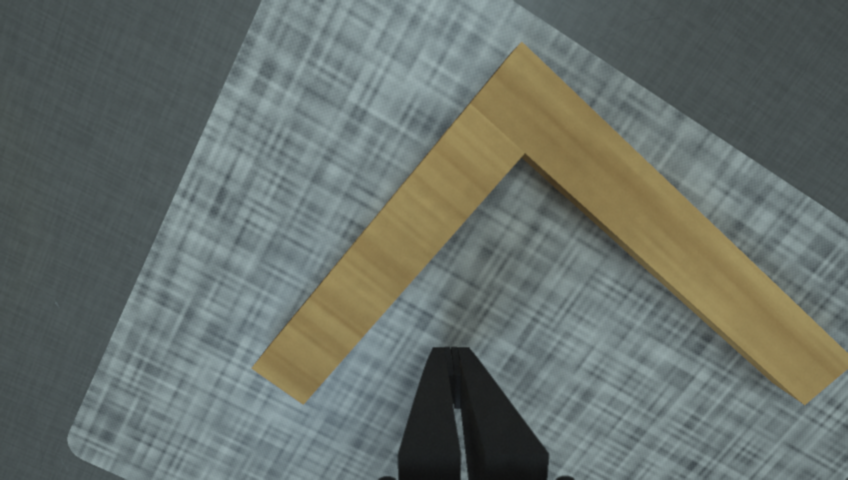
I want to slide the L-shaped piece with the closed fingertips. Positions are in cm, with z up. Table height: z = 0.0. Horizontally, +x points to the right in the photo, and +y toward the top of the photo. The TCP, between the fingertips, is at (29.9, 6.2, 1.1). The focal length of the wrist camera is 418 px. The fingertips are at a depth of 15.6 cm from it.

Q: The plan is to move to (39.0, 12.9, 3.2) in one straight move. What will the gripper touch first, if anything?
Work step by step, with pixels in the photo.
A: Path of the gripper's tip: (450, 362) to (778, 189)
Height above the table: 1.1 cm to 3.2 cm
Nothing is in the way.
Answer: Nothing

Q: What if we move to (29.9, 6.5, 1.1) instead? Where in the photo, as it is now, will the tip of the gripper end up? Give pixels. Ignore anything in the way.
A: (450, 356)

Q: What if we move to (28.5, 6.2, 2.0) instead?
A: (412, 376)
